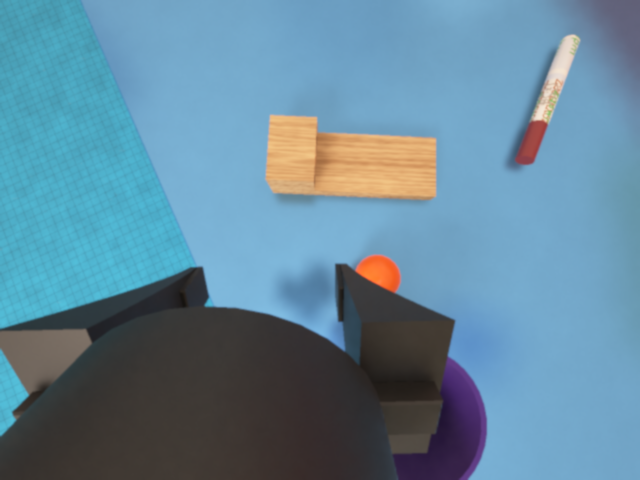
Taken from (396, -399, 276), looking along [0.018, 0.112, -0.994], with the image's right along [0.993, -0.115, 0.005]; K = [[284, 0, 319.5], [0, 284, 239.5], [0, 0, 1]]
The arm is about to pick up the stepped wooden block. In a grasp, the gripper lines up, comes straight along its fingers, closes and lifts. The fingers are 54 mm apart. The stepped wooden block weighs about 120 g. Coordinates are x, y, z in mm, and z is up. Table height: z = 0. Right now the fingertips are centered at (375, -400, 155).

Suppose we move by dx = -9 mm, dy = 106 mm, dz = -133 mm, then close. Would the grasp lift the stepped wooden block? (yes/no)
no

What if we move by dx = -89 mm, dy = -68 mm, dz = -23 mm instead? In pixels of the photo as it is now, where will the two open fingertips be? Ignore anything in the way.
(44, 447) and (160, 444)

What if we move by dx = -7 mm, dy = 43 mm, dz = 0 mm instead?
(183, 185) and (307, 182)

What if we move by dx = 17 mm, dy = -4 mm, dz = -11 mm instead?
(253, 285) and (371, 282)

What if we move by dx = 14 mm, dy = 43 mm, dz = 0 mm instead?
(231, 179) and (354, 176)
